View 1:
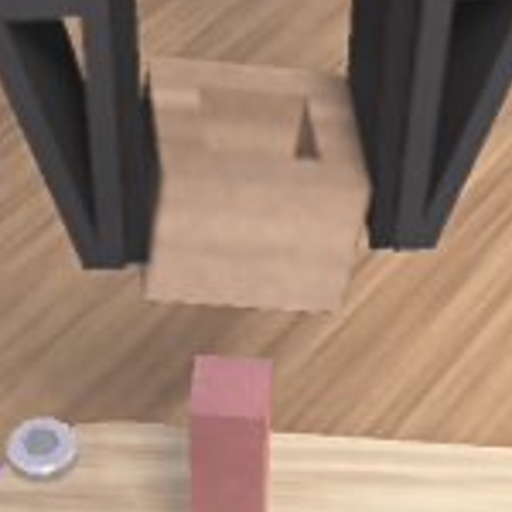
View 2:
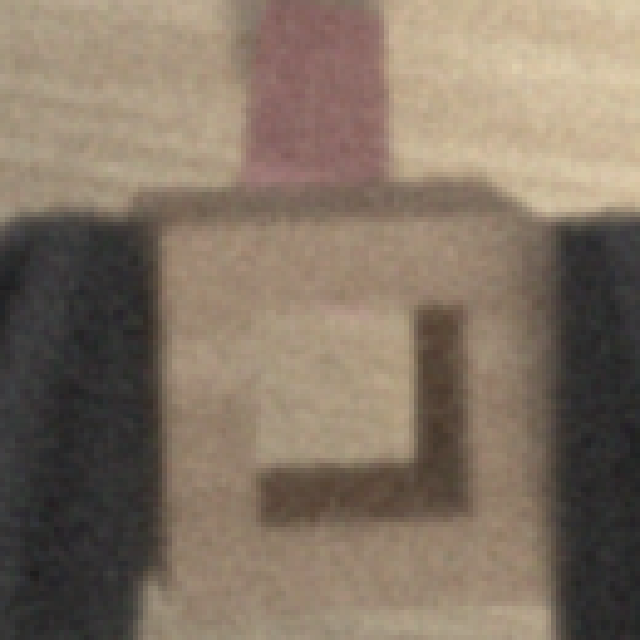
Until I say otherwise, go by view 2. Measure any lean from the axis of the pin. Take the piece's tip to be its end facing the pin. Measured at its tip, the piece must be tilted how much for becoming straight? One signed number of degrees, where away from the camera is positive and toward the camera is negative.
-9.7°
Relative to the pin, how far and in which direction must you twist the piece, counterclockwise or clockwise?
Twist it 9.8° clockwise.
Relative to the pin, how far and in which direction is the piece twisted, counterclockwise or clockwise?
It's twisted 9.8° counterclockwise.
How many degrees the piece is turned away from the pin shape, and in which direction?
9.8° counterclockwise
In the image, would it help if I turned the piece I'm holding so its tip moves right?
Yes
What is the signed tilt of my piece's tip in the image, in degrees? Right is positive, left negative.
-9.8°
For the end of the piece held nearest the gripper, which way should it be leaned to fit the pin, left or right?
left
